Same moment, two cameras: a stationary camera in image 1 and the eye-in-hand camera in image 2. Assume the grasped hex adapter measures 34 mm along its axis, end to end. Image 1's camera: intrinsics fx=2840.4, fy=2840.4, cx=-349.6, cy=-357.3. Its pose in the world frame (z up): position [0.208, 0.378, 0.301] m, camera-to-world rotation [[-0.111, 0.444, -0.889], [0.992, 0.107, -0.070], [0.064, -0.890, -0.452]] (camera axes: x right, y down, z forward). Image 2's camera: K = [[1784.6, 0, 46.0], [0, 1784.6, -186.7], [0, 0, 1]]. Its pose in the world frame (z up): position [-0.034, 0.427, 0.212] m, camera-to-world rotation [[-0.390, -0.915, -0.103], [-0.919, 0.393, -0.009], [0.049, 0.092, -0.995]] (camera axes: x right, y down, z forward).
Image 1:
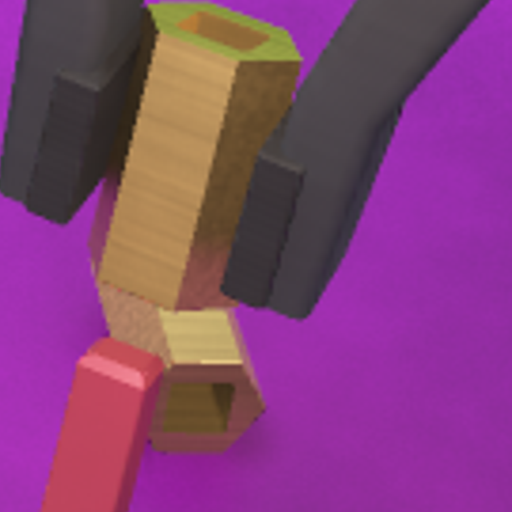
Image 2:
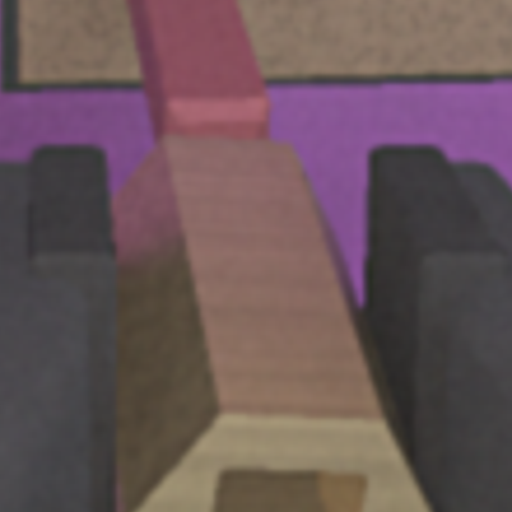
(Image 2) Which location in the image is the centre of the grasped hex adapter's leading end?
[213, 231]

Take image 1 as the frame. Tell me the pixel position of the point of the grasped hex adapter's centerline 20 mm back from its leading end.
[197, 133]

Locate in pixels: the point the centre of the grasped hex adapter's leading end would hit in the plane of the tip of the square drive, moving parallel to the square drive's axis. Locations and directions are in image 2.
[195, 154]

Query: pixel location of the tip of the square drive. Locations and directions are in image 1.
[124, 354]

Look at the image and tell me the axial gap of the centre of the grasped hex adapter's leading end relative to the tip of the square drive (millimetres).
11.9

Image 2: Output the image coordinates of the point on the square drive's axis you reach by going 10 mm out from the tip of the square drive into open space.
[235, 217]

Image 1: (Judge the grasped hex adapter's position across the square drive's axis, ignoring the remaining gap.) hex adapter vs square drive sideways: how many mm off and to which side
2.1 mm, right

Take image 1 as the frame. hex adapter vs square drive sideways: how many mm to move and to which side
2.1 mm, left

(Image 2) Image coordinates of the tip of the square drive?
[219, 154]

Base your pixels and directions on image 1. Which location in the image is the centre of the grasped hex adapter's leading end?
[161, 276]

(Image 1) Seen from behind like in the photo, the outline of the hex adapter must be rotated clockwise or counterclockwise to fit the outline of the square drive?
counterclockwise

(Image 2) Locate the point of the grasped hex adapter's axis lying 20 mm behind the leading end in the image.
[250, 389]

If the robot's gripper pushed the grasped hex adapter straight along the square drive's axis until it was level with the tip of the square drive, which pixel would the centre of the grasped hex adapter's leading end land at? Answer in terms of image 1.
[140, 360]

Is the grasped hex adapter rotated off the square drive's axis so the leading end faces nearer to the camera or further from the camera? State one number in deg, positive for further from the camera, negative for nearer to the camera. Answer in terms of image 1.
0.0
